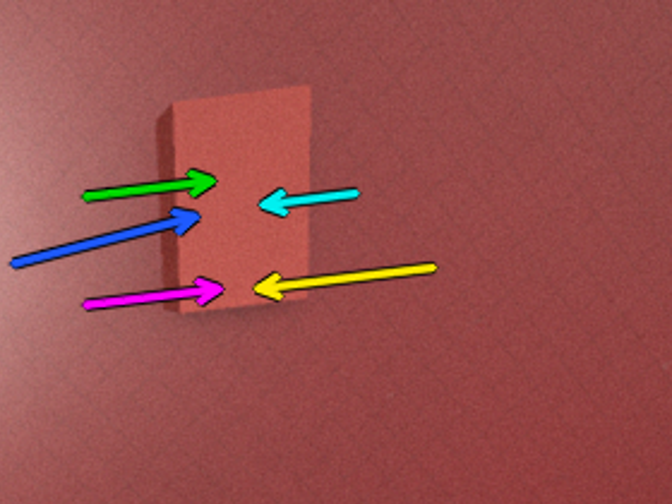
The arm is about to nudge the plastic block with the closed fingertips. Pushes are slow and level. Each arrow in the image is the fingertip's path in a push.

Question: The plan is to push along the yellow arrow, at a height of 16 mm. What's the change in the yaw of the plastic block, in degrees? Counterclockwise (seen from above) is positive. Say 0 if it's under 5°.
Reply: -28
